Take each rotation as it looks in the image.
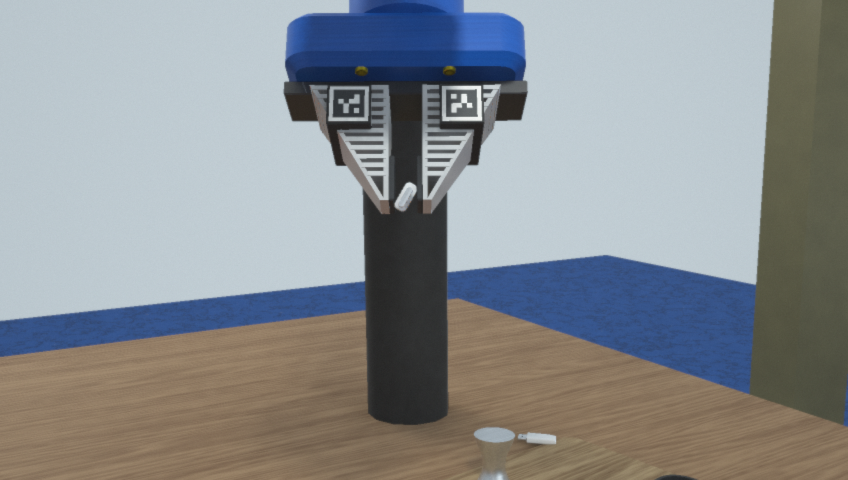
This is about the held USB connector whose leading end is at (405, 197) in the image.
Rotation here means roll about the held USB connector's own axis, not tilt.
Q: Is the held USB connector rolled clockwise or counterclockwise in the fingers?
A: clockwise
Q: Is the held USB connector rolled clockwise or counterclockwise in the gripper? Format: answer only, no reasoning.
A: clockwise
